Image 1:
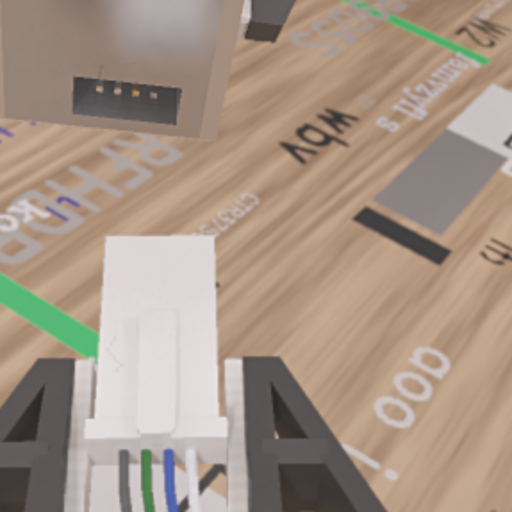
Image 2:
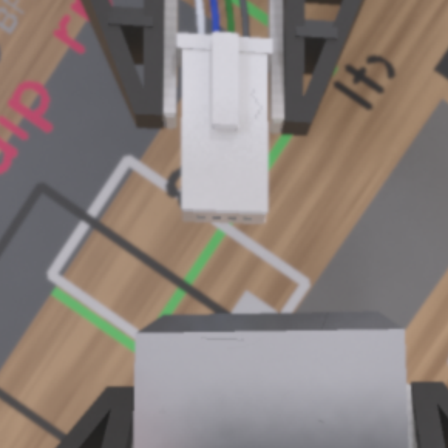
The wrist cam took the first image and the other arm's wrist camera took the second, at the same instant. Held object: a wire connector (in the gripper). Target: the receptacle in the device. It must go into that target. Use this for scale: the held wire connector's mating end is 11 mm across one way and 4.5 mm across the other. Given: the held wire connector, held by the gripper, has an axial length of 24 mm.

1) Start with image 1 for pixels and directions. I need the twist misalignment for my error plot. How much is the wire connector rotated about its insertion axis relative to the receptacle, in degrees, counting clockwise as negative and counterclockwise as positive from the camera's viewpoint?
8°

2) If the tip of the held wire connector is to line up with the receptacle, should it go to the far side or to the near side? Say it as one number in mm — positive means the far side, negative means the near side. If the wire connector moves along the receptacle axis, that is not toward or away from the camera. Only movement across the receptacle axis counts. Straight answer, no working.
-5
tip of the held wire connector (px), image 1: (161,248)
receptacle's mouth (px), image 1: (126,101)
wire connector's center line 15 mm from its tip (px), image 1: (158,368)
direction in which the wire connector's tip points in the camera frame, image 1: [-0.02, -0.82, 0.57]
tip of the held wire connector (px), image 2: (224,218)
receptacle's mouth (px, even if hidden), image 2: (258,340)
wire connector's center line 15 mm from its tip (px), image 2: (224,108)
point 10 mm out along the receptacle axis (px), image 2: (257,260)
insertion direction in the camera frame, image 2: [0.02, 0.99, -0.14]
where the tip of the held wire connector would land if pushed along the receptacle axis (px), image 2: (224,347)
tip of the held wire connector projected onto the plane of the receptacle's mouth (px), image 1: (163,135)

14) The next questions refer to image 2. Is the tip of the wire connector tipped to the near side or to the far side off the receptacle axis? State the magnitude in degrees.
0 deg

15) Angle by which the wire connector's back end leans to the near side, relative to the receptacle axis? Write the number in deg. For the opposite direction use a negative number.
0
